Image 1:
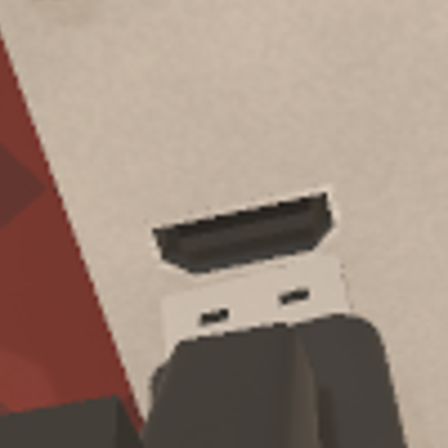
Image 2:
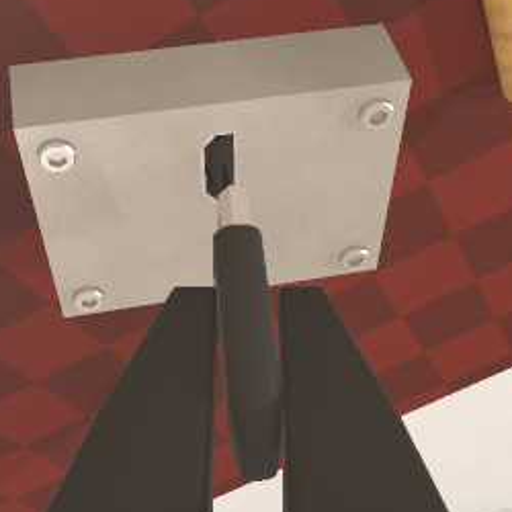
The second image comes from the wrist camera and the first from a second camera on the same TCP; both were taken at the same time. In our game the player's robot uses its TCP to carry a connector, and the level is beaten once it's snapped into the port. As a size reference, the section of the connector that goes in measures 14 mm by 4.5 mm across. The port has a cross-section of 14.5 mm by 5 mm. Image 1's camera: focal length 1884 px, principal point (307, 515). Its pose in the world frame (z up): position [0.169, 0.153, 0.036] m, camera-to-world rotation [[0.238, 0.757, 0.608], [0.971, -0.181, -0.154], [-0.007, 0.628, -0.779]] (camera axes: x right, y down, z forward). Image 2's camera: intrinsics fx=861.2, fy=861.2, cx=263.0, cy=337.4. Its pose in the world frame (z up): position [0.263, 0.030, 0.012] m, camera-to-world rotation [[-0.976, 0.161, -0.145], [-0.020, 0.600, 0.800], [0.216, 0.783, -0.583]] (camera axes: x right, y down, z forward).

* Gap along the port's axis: 0.0096 m
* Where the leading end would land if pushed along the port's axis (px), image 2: (220, 173)
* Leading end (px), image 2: (231, 213)
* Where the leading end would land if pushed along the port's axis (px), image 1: (259, 232)
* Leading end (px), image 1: (256, 295)
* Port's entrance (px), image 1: (246, 237)
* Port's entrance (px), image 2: (219, 168)
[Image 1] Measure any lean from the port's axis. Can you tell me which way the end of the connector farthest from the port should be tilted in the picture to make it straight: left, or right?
Left
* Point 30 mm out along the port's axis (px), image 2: (257, 303)
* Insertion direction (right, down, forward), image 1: [0.01, -0.63, 0.78]
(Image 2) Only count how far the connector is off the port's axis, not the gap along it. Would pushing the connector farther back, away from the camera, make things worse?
Yes
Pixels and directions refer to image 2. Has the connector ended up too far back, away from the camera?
Yes
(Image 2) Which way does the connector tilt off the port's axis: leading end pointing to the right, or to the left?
Right
